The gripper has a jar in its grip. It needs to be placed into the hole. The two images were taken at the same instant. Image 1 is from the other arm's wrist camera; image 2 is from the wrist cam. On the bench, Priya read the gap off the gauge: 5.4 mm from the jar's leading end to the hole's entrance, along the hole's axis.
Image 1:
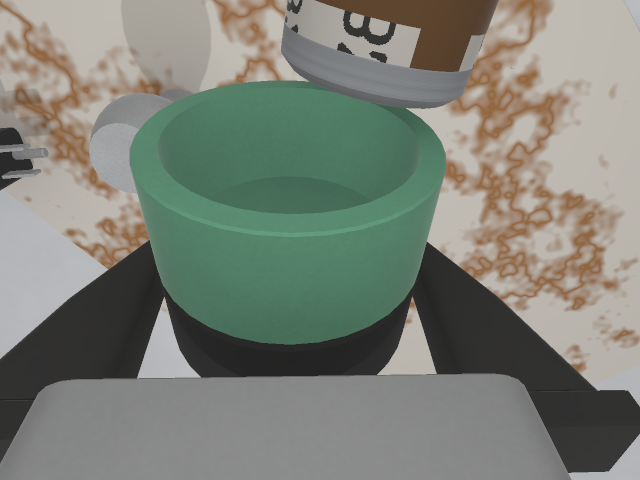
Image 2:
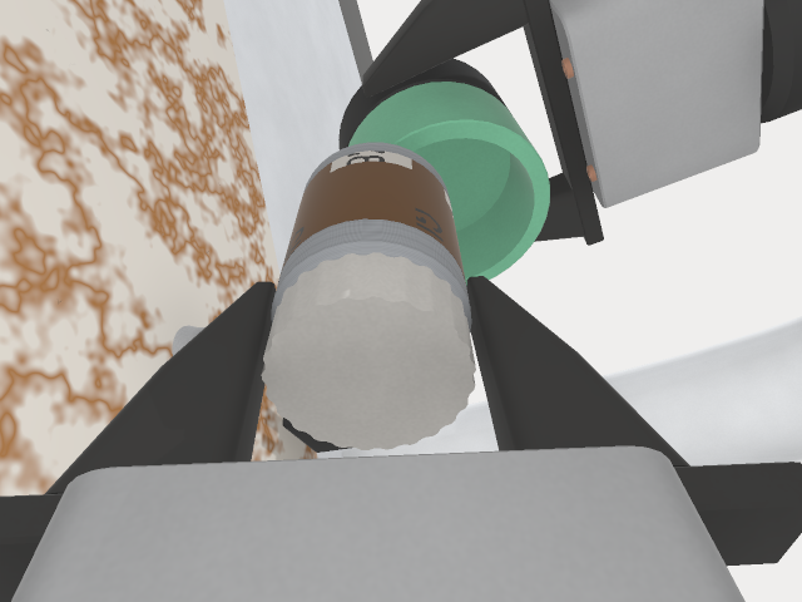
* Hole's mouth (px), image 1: (291, 136)
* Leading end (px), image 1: (370, 77)
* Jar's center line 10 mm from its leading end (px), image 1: (383, 23)
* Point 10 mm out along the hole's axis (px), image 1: (292, 81)
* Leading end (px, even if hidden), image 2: (376, 210)
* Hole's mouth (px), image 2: (451, 217)
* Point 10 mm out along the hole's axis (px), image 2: (459, 240)
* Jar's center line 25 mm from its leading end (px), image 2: (374, 266)
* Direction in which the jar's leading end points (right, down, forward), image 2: [-0.02, -0.60, 0.80]
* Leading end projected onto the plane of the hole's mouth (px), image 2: (374, 198)
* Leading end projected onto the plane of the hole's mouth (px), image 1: (367, 103)
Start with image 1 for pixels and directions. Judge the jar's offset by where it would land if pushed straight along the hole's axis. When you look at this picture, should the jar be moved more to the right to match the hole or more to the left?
left
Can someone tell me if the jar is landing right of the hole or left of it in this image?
It's landing right of it.
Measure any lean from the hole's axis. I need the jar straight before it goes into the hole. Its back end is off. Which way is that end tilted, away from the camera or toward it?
Away from the camera.
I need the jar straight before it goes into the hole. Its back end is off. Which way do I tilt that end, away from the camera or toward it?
Toward the camera.
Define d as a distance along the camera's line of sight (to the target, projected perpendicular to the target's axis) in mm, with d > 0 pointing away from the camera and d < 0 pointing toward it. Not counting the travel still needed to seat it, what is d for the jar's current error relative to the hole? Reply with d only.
16.9
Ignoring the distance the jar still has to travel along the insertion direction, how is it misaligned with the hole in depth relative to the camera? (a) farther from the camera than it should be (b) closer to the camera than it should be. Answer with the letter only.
a
